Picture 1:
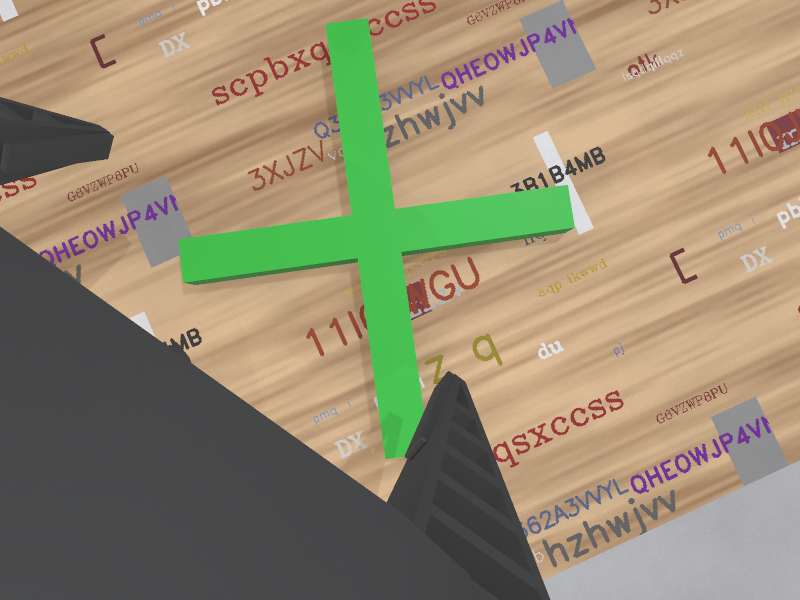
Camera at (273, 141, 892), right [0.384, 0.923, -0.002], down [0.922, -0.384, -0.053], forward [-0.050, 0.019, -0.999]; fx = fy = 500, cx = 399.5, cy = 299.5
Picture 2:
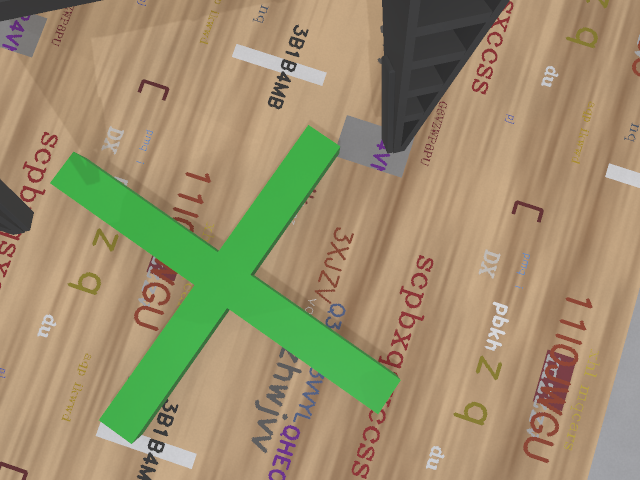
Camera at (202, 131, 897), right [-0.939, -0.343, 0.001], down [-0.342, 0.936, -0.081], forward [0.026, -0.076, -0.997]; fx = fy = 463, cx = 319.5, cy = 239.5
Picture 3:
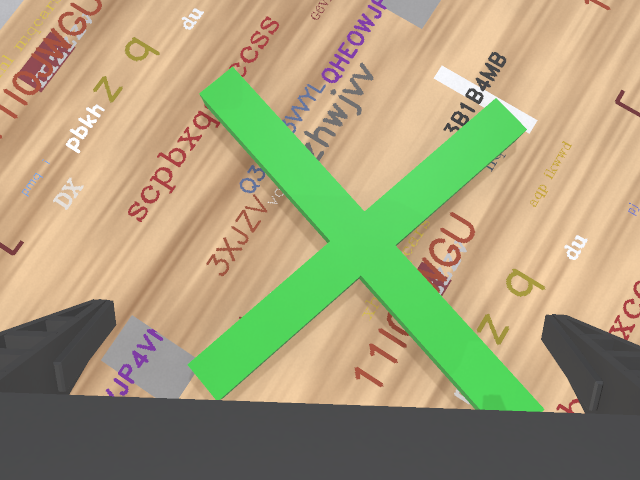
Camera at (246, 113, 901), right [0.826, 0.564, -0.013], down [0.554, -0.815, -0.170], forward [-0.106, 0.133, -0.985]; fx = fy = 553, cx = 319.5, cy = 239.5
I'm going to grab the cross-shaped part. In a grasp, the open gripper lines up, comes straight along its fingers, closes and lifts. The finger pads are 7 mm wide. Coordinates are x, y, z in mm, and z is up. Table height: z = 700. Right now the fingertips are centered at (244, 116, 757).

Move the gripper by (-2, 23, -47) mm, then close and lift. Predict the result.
It slips out of the fingers as they lift.

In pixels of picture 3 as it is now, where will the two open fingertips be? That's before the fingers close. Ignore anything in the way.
(201, 259) and (518, 269)

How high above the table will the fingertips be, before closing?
10 mm

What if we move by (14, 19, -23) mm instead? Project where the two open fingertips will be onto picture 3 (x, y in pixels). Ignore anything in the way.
(220, 290) and (587, 302)

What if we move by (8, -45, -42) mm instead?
(97, 447) and (441, 460)

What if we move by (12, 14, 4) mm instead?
(178, 292) and (617, 306)
